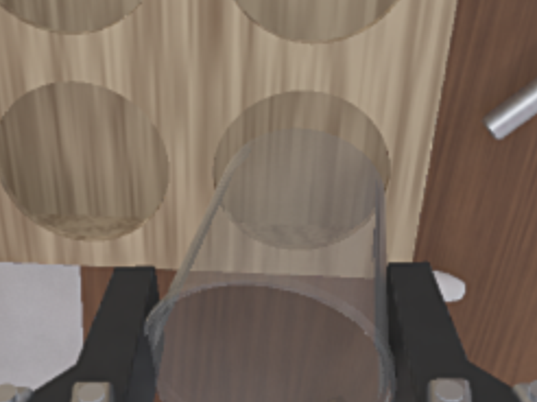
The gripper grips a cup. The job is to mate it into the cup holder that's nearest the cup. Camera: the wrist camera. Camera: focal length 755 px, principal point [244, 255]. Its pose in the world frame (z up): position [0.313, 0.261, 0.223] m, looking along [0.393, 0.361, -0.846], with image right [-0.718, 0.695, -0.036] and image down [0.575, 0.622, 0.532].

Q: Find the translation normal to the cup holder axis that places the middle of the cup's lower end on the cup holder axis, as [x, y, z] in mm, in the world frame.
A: [3.7, 4.5, 0.0]
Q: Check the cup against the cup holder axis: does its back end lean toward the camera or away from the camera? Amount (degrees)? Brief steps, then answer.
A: If it were straight, the cup would be seen about 28° from end-on
It's seen about 38° from end-on
Its back end leans 38 - 28 = 10° away from the camera, so its leading end points toward the camera
So: Away, 10°
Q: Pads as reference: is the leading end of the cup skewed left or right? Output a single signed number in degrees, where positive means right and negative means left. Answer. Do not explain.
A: +9
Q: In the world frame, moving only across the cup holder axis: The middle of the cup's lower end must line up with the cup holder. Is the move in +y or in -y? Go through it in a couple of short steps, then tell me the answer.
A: Move right ≈ 0.0 mm, along [-0.78, 0.62, 0.00]
Move away from the camera ≈ 5.8 mm, along [0.62, 0.78, 0.00]
y: 0.0 × 0.62 + 5.8 × 0.78 = 4.5 mm
So: +y
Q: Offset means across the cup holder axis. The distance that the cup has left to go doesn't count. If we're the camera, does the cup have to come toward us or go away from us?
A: away from us
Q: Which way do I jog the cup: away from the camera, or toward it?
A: away
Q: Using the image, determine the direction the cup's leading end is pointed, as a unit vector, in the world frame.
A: [-0.23, -0.02, -0.97]
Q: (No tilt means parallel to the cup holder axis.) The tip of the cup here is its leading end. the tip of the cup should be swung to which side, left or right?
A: left
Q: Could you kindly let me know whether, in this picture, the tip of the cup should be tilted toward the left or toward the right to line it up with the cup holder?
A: The tip should be tilted toward the left.
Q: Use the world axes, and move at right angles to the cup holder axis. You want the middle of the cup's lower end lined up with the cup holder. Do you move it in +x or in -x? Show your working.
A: Move right ≈ 0.0 mm, along [-0.78, 0.62, 0.00]
Move away from the camera ≈ 5.8 mm, along [0.62, 0.78, 0.00]
x: 0.0 × -0.78 + 5.8 × 0.62 = 3.6 mm
So: +x
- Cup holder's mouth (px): [300, 175]
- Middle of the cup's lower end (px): [302, 198]
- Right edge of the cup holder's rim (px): [389, 169]
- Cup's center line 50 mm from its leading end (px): [271, 344]
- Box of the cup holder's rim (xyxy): [213, 90, 389, 250]
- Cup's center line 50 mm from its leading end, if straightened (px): [309, 316]
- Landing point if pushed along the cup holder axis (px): [299, 156]
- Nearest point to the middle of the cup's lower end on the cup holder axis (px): [303, 218]
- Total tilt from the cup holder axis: 13°
